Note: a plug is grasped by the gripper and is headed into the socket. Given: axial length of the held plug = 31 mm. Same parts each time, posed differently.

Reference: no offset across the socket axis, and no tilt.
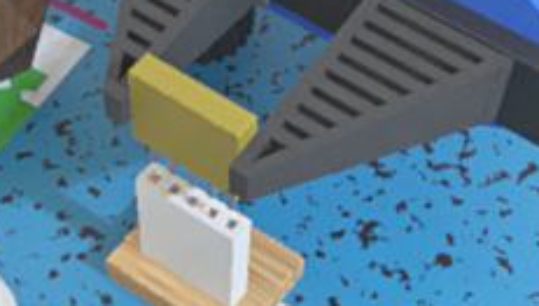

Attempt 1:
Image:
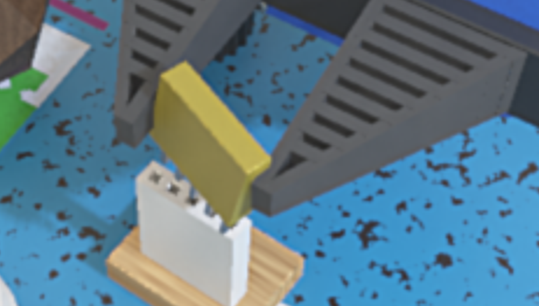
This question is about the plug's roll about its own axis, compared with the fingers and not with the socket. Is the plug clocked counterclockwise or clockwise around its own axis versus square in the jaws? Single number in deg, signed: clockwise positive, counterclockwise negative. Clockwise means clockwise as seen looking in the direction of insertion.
20
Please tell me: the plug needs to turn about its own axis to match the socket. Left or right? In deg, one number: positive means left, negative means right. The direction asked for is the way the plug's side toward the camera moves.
-15
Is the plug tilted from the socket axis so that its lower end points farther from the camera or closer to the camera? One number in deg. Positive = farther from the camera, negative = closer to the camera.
4
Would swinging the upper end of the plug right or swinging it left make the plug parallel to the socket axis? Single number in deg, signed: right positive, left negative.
-8
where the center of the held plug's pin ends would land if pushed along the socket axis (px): (193, 213)
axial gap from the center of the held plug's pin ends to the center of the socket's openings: 7.2 mm

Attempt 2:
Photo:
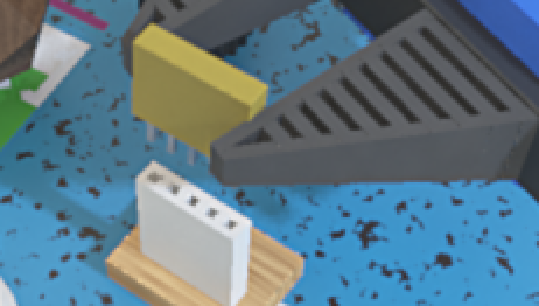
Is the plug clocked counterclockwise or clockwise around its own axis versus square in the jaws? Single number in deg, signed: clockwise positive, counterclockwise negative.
-22
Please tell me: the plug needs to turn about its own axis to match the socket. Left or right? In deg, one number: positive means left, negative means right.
3
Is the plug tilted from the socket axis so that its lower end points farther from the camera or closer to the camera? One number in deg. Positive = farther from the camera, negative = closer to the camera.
-2
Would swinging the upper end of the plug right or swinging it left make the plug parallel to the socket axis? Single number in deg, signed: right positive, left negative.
-3
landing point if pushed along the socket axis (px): (192, 200)
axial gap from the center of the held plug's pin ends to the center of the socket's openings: 14.6 mm

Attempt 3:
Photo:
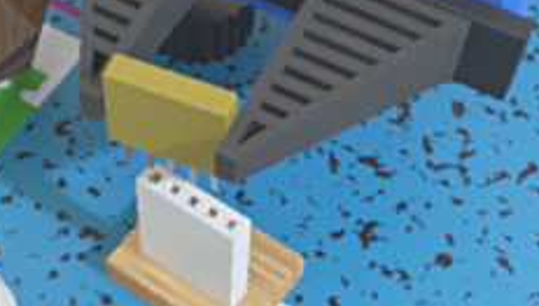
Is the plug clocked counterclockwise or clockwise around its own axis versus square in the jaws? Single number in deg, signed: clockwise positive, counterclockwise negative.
-5
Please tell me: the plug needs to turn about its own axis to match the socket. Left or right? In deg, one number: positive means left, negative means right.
14
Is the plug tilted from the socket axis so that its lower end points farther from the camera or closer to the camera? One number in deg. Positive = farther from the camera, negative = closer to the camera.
0
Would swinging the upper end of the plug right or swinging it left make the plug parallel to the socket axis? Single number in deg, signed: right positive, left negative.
0
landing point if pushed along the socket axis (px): (172, 179)
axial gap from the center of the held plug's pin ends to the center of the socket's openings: 2.8 mm

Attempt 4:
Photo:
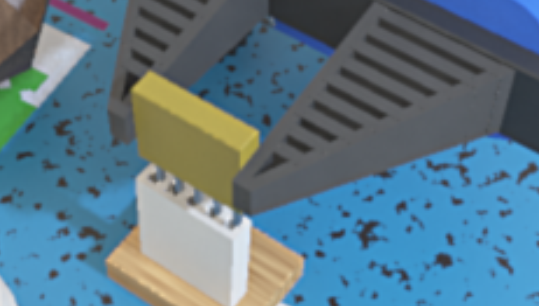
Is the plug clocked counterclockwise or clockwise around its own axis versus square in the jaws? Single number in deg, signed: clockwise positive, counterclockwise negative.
0
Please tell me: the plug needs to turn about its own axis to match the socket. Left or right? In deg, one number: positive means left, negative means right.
0
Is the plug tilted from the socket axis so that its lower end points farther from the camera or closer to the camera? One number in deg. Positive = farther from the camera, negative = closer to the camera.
-2
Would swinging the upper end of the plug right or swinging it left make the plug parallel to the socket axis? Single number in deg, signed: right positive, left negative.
2
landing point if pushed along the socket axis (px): (199, 207)
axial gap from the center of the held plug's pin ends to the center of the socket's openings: 2.9 mm

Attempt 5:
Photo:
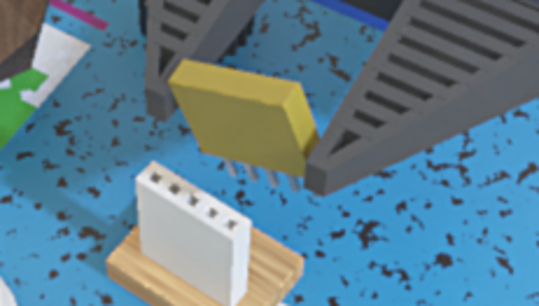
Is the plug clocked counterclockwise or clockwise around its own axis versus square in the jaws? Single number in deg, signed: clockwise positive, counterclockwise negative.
-1
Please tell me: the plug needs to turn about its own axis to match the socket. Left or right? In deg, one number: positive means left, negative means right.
6
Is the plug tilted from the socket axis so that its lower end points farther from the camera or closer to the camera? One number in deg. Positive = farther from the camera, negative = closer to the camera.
-6
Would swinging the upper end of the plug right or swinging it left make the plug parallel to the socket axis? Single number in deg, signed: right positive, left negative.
19
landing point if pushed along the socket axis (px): (272, 220)
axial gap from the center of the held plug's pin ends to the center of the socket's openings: 14.2 mm
